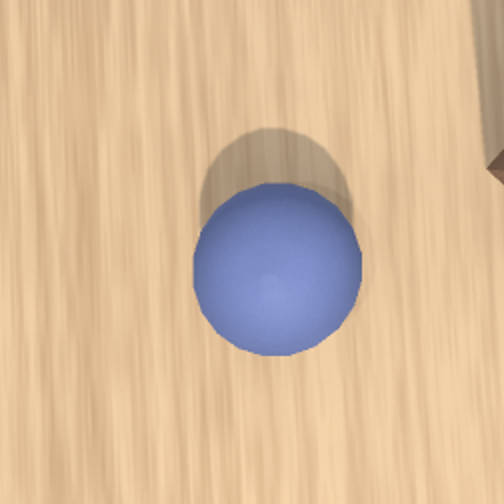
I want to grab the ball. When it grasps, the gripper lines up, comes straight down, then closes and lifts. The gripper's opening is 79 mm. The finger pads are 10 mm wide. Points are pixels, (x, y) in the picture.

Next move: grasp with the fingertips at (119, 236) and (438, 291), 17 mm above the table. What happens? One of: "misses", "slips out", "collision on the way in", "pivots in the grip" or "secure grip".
secure grip
